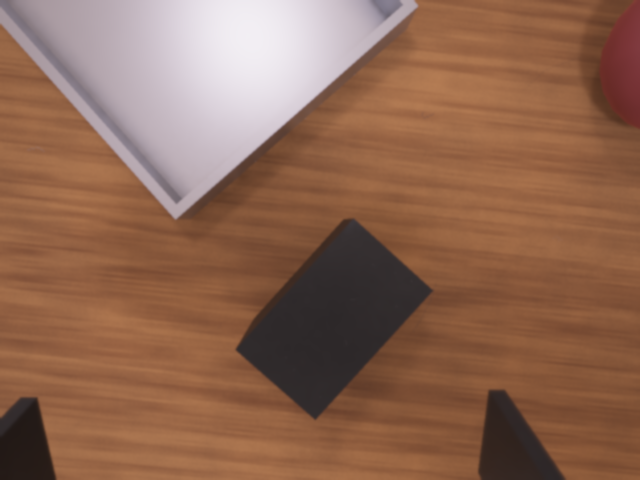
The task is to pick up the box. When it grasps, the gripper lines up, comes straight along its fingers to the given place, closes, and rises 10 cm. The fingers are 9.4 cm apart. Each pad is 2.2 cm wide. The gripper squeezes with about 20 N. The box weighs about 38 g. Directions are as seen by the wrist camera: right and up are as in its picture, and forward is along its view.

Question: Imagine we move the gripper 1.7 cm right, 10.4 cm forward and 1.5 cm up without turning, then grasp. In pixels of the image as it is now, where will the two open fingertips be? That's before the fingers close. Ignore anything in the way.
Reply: (227, 300) and (434, 297)

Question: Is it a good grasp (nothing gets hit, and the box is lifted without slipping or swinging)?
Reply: Yes.
